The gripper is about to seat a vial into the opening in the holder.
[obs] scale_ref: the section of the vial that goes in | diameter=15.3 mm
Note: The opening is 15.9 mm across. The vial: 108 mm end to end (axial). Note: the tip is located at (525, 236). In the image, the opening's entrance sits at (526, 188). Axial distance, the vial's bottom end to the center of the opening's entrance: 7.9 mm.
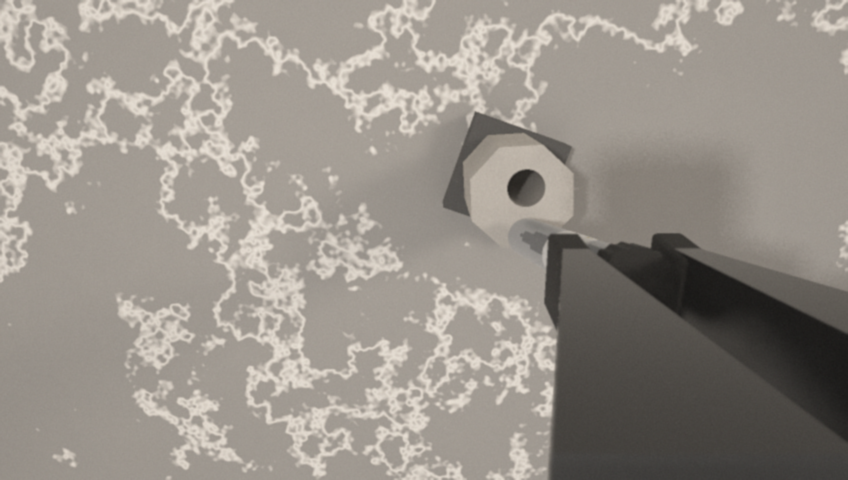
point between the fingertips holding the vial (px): (612, 269)
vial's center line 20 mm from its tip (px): (538, 242)
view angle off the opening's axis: 14°
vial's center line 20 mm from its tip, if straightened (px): (534, 250)
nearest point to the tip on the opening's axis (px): (529, 191)
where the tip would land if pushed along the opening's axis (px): (522, 231)
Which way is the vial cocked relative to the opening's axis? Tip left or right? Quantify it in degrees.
4° left
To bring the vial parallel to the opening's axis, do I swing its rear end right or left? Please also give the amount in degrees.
4° left
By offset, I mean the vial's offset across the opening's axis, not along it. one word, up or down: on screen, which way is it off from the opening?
down
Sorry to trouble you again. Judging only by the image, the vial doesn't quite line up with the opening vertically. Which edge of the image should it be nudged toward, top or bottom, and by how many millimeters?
Top, 18.6 mm
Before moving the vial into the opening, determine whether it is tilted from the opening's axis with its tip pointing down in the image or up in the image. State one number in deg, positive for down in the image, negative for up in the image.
9
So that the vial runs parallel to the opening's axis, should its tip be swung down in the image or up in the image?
up
